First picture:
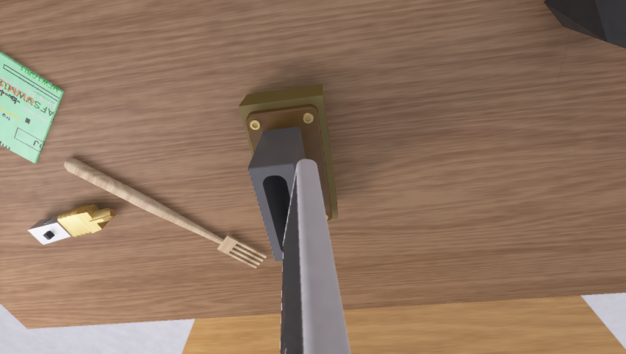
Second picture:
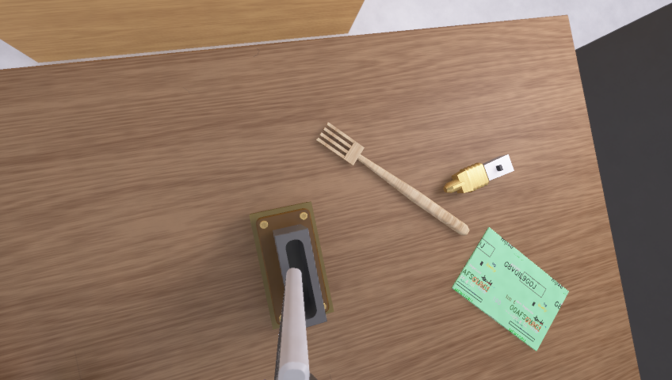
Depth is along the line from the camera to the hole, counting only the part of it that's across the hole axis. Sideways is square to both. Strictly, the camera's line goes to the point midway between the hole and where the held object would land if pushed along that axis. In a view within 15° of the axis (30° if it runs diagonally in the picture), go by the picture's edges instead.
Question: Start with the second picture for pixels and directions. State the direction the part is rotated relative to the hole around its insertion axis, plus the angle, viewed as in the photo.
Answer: clockwise, 19°
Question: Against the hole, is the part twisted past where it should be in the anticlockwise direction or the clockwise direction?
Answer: clockwise
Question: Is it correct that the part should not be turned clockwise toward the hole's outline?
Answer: Yes
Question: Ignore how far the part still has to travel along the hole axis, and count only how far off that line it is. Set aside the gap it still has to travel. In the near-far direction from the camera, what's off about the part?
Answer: It's too far from the camera.
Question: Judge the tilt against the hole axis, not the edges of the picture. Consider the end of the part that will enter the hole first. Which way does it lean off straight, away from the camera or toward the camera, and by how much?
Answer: Toward the camera, 2°
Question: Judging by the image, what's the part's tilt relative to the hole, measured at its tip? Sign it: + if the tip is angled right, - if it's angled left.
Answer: 6°
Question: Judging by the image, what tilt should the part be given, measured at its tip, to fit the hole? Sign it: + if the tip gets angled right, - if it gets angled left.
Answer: -6°
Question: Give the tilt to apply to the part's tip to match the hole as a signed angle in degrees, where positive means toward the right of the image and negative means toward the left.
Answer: -6°
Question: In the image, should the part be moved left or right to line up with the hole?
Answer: Right
